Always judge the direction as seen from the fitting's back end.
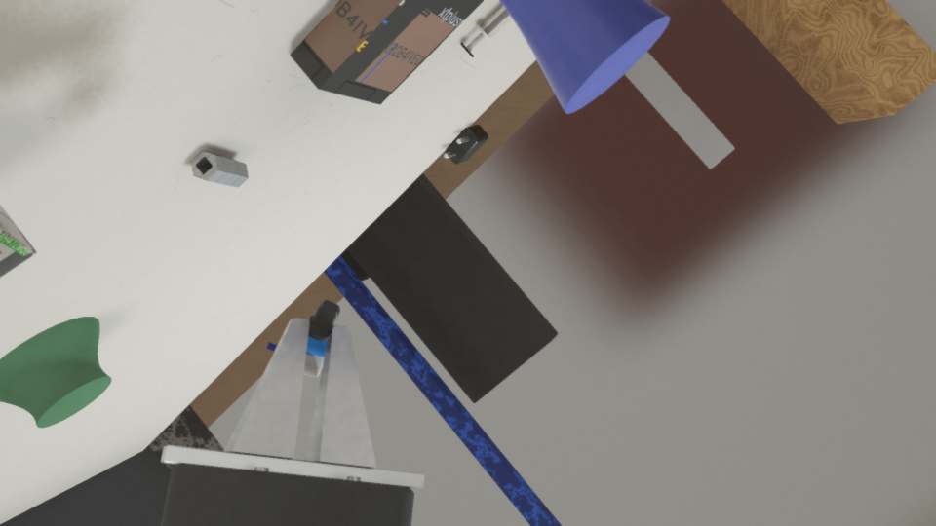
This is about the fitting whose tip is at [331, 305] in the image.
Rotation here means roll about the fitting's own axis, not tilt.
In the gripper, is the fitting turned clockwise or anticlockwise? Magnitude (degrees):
17 deg anticlockwise
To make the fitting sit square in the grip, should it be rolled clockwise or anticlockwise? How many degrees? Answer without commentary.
17 deg clockwise
